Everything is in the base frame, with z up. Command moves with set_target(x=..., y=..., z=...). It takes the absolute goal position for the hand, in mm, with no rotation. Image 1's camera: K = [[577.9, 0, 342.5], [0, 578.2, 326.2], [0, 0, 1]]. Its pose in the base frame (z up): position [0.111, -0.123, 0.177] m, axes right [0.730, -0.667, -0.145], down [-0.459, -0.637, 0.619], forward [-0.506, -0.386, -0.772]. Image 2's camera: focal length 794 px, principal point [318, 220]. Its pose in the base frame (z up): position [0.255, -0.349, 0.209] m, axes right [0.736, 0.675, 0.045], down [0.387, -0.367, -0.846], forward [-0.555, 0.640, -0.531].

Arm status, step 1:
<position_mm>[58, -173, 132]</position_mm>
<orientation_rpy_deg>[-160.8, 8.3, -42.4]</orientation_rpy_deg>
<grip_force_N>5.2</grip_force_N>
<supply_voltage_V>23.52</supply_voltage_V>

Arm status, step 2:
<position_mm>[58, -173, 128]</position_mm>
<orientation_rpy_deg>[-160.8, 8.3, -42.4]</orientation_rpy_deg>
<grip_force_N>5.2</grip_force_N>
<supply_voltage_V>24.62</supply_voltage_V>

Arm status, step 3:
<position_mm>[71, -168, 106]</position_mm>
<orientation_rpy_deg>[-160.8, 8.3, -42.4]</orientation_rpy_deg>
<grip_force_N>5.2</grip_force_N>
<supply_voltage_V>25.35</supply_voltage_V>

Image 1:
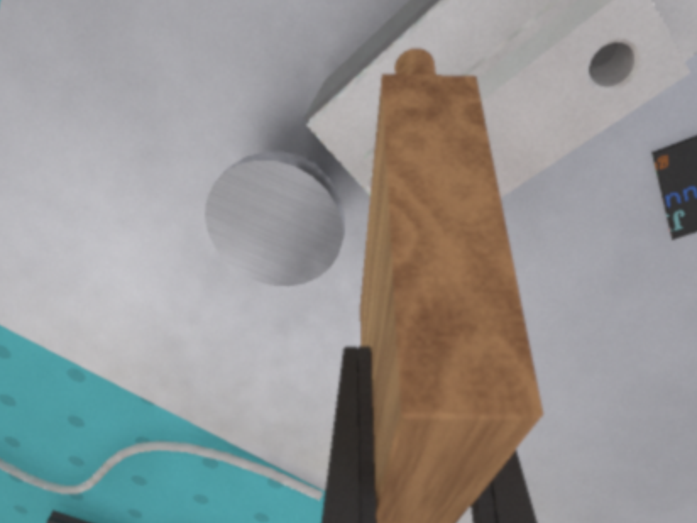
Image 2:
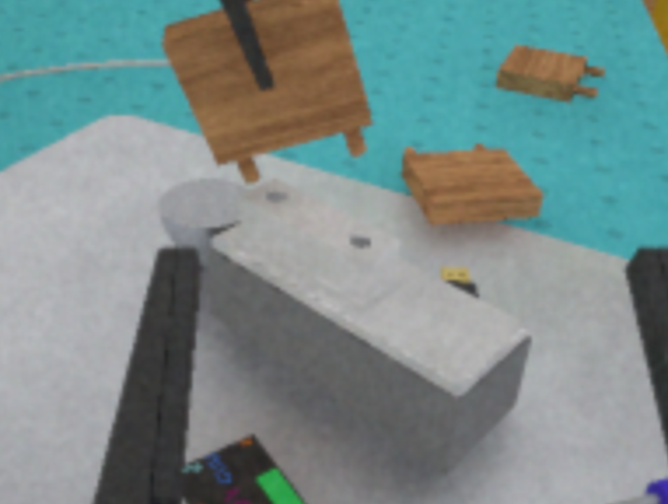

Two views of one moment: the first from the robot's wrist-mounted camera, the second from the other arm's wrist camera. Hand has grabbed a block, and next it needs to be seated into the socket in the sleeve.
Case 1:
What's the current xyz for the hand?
[71, -168, 106]

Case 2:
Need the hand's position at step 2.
[58, -173, 128]
